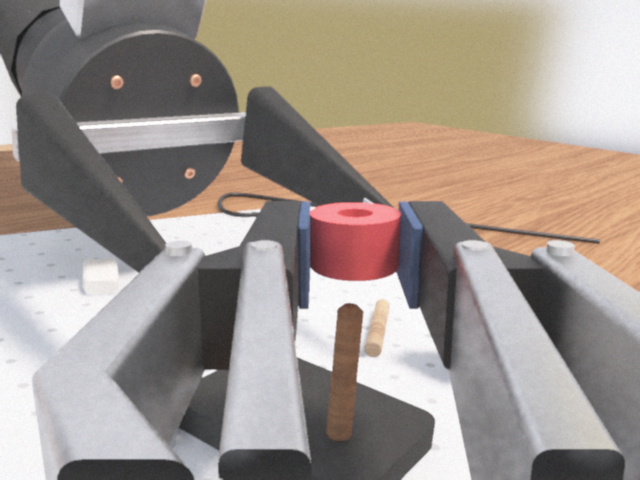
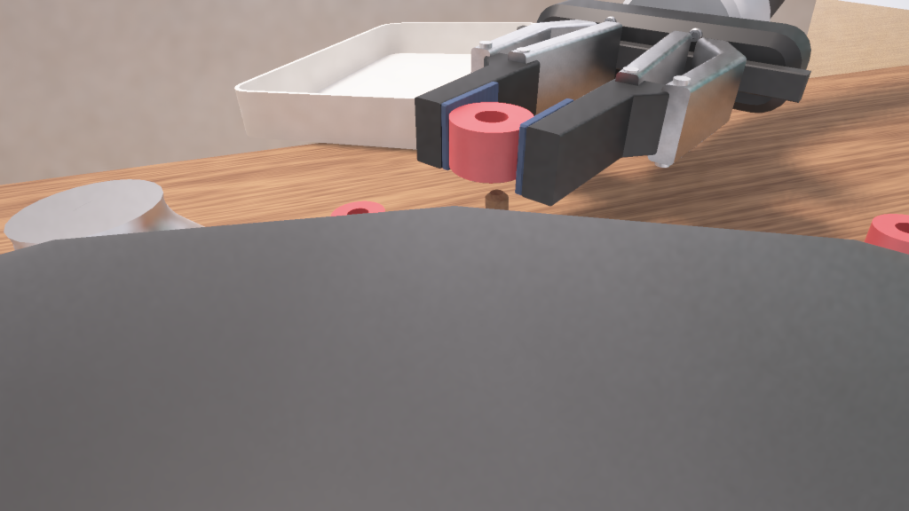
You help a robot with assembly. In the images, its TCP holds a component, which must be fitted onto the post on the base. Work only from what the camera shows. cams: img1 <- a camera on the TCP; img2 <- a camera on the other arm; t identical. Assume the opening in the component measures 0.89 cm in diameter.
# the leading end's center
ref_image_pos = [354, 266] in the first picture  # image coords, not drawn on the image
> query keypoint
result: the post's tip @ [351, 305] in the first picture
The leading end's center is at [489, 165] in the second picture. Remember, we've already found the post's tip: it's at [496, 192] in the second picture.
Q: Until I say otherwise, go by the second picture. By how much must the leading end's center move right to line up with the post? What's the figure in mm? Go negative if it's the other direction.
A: +1.9
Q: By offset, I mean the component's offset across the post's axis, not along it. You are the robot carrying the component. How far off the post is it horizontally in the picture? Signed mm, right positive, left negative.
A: -1.9 mm
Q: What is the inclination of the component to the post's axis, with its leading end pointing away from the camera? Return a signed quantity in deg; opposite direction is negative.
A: +2.7
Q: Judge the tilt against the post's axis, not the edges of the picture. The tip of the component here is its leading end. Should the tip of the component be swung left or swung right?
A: It should be swung right.
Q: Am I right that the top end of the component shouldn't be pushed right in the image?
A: Yes
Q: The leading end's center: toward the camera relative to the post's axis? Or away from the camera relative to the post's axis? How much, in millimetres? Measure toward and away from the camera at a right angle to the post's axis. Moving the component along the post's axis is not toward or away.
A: 2.4 mm toward
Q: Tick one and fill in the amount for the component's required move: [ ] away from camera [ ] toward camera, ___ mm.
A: Away from camera, 2.4 mm
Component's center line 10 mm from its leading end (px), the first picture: [354, 228]
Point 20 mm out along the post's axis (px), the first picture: [358, 229]
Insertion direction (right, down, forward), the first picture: [-0.07, 0.96, 0.29]
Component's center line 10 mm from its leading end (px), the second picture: [490, 131]
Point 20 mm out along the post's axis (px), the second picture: [495, 125]
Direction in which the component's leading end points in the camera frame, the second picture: [0.00, 0.83, 0.56]
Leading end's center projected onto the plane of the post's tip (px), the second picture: [490, 196]
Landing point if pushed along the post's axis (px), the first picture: [351, 301]
